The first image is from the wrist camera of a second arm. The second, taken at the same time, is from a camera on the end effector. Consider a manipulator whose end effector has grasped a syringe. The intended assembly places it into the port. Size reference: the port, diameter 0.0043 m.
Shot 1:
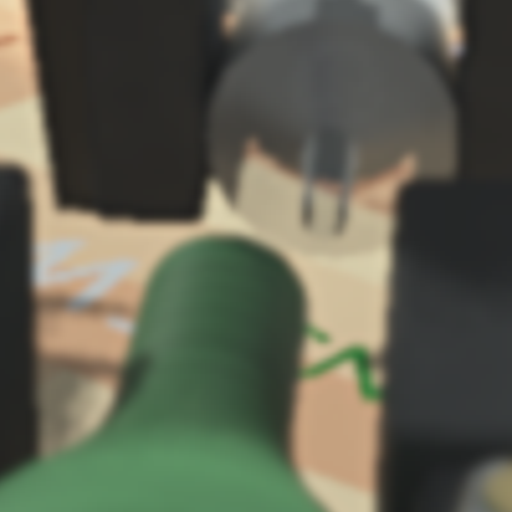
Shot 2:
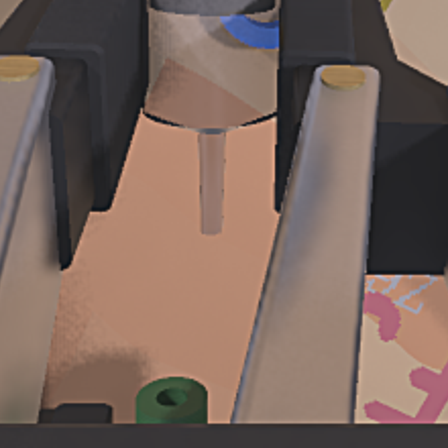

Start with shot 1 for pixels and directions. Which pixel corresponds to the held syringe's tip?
(324, 218)
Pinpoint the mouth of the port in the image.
(225, 309)
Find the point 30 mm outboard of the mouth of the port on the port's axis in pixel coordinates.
(263, 128)
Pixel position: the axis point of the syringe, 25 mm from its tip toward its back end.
(335, 109)
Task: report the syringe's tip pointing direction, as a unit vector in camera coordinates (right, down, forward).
[0.05, 0.33, -0.94]
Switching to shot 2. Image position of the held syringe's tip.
(211, 230)
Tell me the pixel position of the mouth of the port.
(171, 397)
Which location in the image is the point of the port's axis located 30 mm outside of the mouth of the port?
(174, 193)
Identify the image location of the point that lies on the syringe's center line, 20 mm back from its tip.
(212, 89)
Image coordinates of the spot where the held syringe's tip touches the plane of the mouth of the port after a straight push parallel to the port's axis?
(208, 381)
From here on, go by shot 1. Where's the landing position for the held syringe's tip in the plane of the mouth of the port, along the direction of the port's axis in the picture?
(304, 369)
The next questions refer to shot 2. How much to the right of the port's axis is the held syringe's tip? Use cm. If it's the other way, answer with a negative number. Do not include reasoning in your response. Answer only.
0.5
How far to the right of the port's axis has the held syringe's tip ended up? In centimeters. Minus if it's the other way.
0.5
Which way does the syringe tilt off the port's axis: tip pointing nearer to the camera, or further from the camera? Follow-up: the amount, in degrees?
3.2 degrees nearer
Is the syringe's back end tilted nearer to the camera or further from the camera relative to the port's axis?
Further
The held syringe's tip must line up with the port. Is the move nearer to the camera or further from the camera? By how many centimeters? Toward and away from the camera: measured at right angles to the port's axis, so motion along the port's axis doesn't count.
0.3 cm nearer
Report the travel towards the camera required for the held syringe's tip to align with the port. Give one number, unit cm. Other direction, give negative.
0.3
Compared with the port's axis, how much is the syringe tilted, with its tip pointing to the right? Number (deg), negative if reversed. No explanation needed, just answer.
0.6
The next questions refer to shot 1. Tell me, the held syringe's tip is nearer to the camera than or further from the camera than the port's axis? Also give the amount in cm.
0.3 cm further
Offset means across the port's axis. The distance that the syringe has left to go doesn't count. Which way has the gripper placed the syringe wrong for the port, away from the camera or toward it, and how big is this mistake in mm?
Away from the camera, 3 mm.
